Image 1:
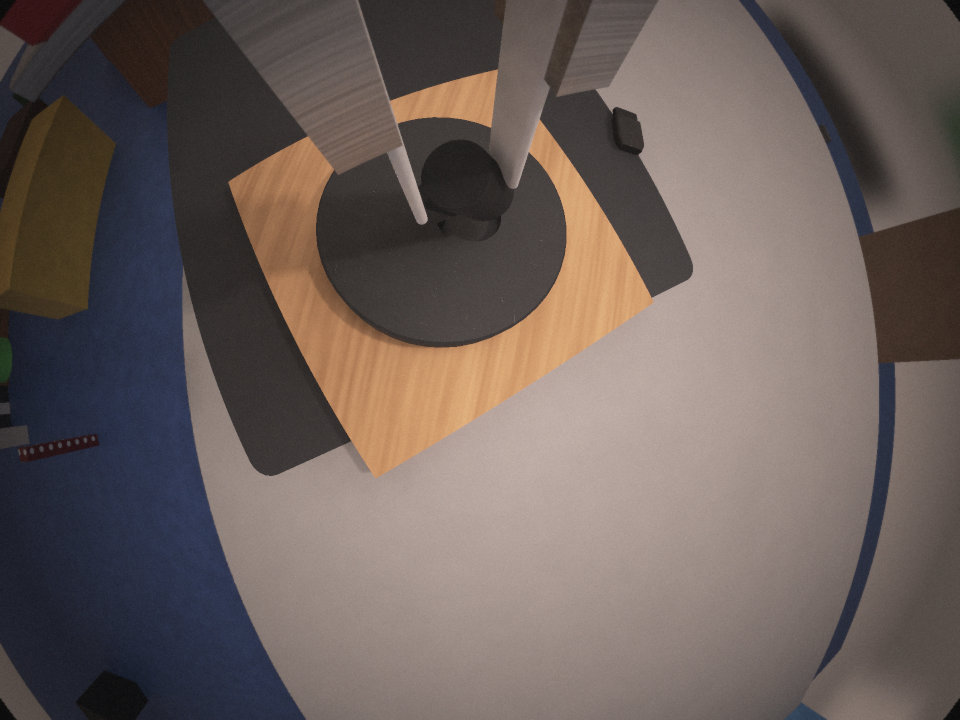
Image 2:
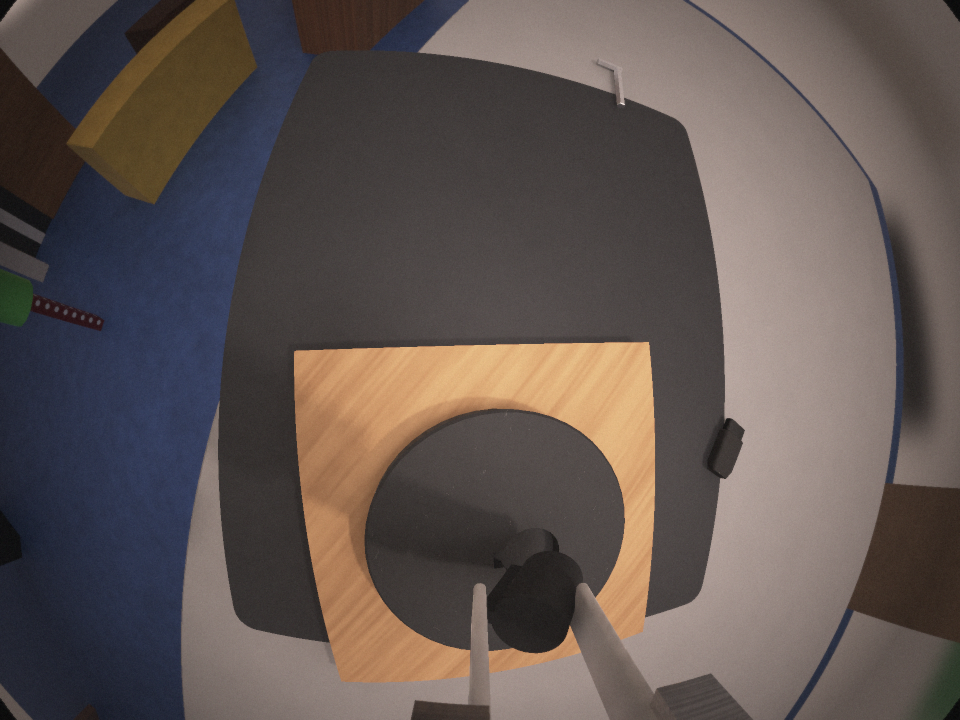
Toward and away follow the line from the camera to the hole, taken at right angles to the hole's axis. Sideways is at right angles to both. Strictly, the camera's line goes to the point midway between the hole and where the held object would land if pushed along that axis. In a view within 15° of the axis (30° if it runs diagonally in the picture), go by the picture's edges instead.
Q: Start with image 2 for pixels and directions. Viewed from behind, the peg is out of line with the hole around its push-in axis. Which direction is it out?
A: Clockwise

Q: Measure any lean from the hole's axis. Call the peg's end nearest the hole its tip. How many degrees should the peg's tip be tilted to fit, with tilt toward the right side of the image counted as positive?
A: -28°

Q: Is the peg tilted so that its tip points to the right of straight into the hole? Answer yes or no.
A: yes
